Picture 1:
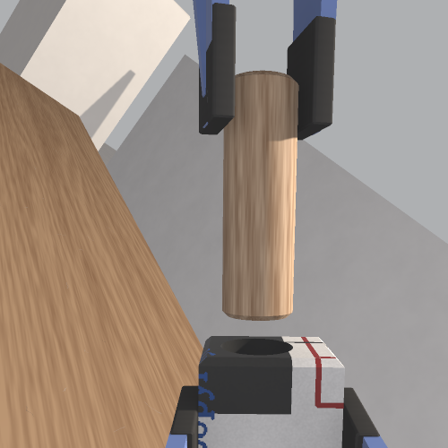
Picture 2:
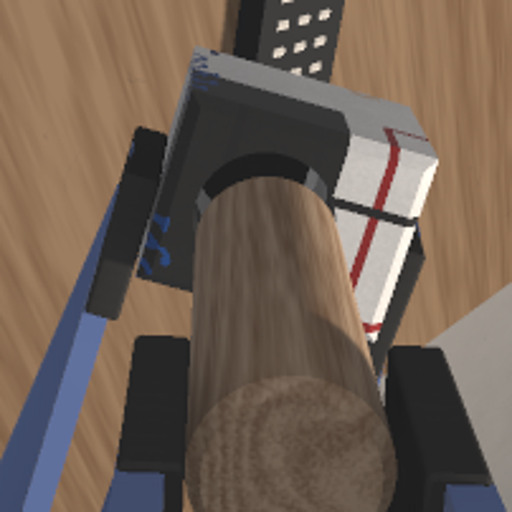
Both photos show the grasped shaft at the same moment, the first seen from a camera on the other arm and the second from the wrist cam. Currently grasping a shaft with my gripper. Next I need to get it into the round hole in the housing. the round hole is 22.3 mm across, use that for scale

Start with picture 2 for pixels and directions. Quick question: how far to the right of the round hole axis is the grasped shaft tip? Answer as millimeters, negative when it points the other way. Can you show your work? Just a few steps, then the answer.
Tip at (266, 241), round hole at (264, 220)
Gap along the axis ≈ 9.6 mm
Pushed straight in, it lands at (264, 220)
Its miss has a component of 0.0 px to the left
Scale that way ≈ 6.38 px/mm
Offset = 0.0 / 6.38 = 0.0 mm
=> 0.0
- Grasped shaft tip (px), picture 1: (257, 315)
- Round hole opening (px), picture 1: (256, 346)
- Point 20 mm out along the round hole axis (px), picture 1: (257, 281)
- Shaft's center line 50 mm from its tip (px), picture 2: (282, 396)
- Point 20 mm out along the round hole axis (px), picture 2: (269, 267)
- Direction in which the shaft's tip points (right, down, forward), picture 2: [-0.01, -0.24, 0.97]
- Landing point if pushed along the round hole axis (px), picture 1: (256, 346)
